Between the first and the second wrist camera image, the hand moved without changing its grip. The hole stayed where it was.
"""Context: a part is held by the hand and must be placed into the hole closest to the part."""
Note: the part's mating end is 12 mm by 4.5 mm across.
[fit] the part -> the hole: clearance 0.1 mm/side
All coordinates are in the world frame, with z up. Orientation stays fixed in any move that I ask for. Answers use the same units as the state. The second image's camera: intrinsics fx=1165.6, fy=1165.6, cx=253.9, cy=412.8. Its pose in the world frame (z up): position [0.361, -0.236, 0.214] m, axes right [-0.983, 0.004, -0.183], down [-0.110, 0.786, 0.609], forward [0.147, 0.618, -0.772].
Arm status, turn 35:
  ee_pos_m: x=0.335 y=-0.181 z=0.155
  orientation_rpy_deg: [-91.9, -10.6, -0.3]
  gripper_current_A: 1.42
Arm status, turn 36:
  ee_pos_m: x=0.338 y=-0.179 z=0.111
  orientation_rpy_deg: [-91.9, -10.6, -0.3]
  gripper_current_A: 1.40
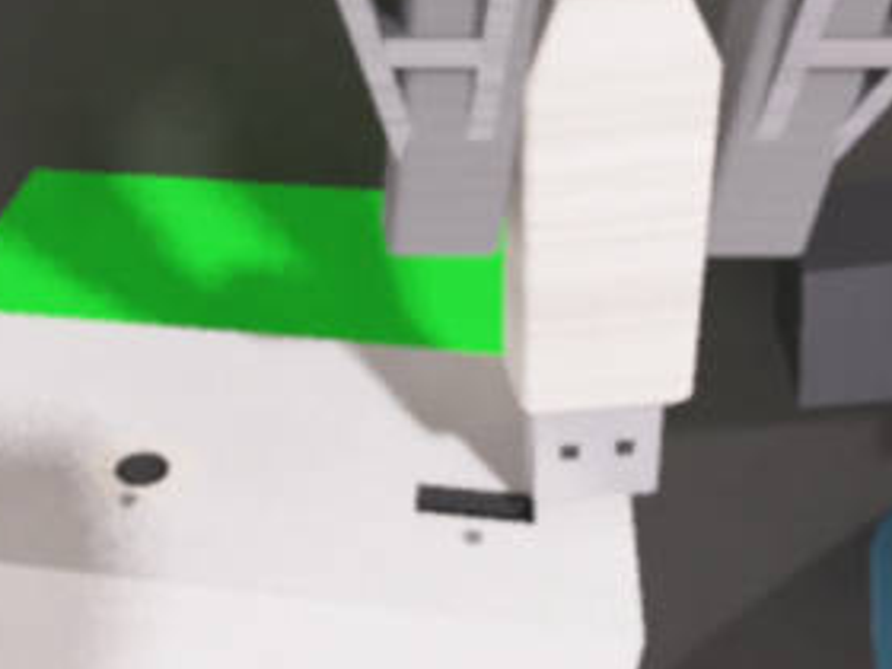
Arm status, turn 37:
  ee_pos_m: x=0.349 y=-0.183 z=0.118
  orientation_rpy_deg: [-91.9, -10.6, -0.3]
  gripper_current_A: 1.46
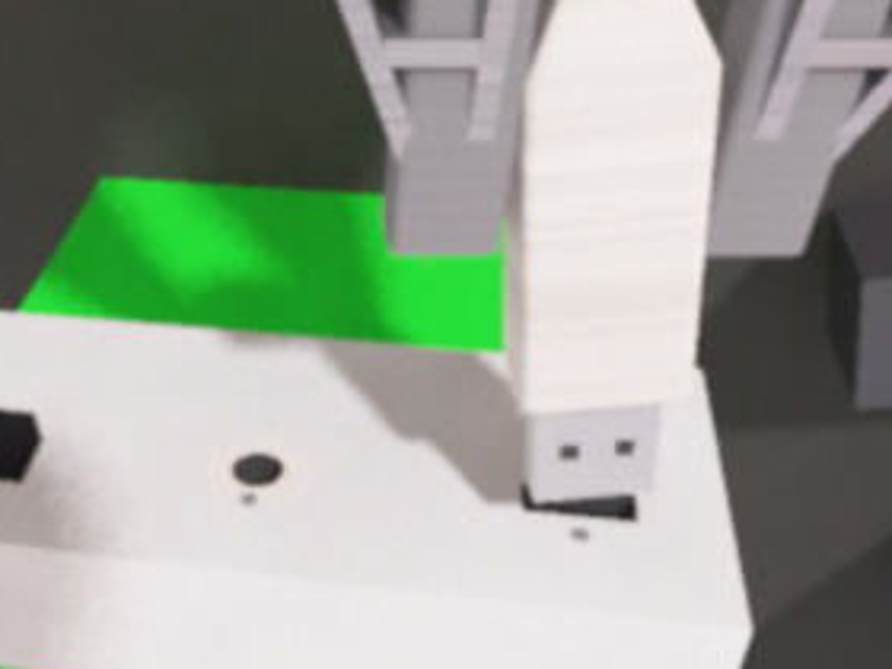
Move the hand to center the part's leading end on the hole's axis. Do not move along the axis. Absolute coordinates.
x=0.349 y=-0.183 z=0.113
